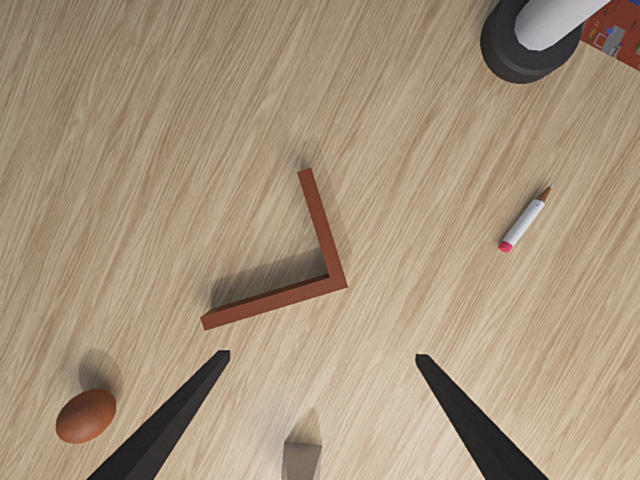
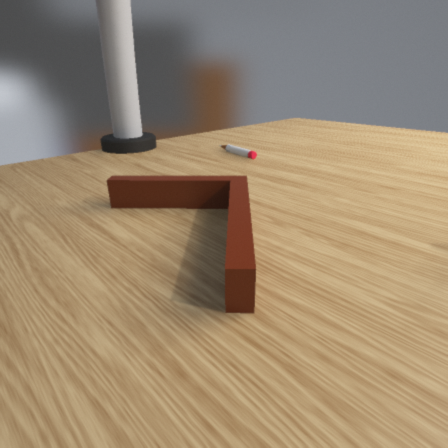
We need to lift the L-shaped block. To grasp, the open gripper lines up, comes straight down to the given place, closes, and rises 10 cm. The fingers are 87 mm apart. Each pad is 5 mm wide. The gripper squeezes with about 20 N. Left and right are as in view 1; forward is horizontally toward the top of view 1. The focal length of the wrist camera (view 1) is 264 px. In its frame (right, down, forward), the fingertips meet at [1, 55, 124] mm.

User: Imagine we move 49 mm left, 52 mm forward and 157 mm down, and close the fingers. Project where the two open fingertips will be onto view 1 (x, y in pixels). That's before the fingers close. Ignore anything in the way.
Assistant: [236, 232] and [318, 233]

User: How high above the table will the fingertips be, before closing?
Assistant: 15 mm

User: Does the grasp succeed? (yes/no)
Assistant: no

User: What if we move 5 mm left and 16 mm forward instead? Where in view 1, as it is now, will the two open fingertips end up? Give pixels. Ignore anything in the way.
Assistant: [220, 320] and [406, 323]

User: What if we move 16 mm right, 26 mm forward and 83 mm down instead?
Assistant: [288, 268] and [400, 270]

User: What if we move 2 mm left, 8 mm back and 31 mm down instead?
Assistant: [245, 341] and [392, 344]
